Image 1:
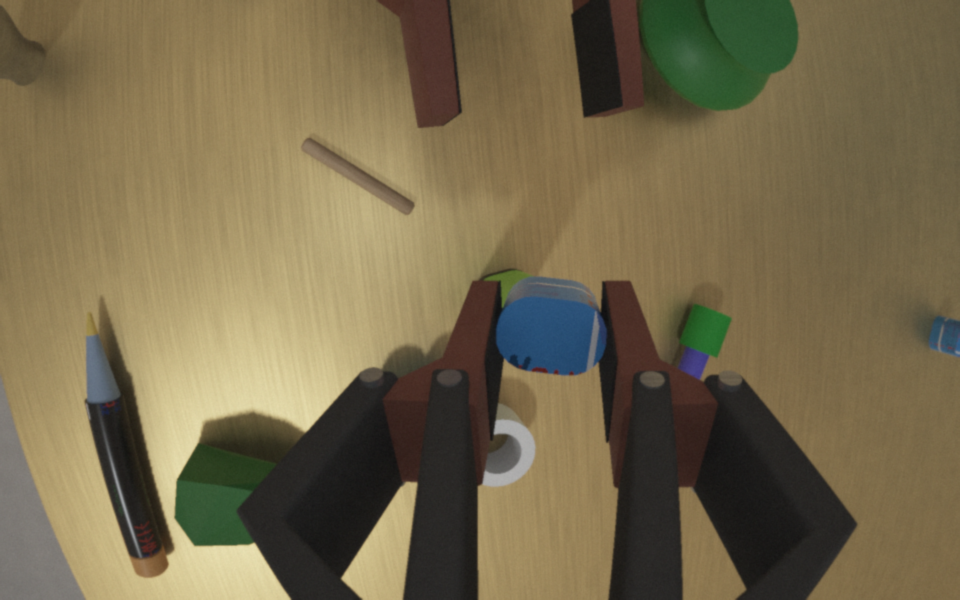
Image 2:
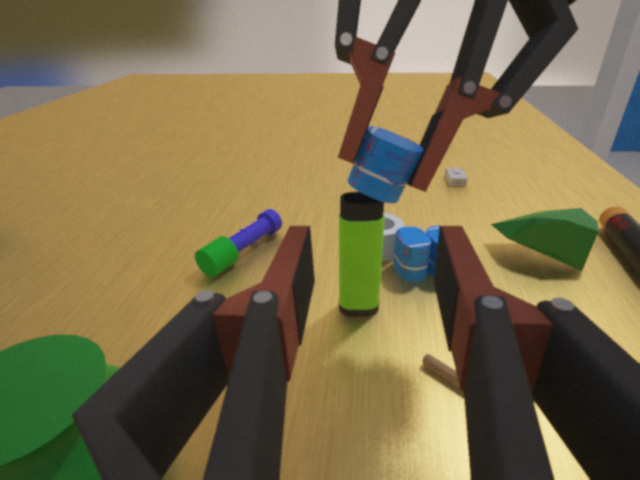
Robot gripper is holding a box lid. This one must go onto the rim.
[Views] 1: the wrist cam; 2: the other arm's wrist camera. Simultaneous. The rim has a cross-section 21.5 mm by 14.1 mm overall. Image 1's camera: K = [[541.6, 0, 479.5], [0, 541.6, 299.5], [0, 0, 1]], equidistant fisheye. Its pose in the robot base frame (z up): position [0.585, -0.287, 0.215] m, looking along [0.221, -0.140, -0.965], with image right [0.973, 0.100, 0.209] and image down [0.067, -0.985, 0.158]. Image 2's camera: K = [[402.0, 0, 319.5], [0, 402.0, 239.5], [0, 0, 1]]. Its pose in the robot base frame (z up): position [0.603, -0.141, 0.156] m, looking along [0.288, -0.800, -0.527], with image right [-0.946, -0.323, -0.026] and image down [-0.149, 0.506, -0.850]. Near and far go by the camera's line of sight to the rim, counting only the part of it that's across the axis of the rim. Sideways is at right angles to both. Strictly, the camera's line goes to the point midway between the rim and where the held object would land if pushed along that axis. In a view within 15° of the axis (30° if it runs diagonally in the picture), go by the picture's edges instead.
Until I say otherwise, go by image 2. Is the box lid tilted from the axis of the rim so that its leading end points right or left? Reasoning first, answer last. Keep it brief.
Leading end at x=372, y=189
20 mm back along its center line: x=390, y=150
If it were straight, that would be at x=374, y=147
The difference has a component of 15.7 px right
At about 2.33 px/mm, that's 15.7 / 2.33 = 6.7 mm
Its back end leans asin(6.7 / 20) = 20° that way, so its leading end points left
Final answer: Left
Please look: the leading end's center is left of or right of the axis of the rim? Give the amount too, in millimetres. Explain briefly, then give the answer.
Leading end at x=372, y=189, rim at x=362, y=197
Gap along the axis ≈ 6.9 mm
Pushed straight on, it lands at x=372, y=203
Its miss has a component of 10.3 px right
Scale that way ≈ 2.11 px/mm
Offset = 10.3 / 2.11 = 4.9 mm
Final answer: Right, 4.9 mm
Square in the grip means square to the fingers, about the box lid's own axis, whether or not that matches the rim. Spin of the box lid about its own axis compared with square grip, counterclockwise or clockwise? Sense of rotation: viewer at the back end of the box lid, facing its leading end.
Clockwise
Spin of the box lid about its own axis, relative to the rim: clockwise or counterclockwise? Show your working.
Across its leading end, its midline runs from x=347, y=178 to x=398, y=201
Matched to the rim, that would run from x=346, y=182 to x=398, y=197
So it's rolled about 19° clockwise
Final answer: Clockwise
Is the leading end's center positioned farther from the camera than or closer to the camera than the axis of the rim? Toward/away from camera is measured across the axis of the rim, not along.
Closer
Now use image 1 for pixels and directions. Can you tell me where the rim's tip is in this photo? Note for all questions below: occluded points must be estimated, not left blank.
x=560, y=323
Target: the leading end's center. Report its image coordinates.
x=551, y=310
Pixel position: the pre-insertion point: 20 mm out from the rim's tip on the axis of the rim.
x=587, y=338
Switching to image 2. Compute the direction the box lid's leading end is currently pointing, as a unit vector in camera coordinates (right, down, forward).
[-0.31, 0.80, 0.51]
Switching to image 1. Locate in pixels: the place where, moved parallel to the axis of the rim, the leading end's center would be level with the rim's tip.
x=543, y=305
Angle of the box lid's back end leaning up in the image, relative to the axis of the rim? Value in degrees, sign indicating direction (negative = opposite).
-13
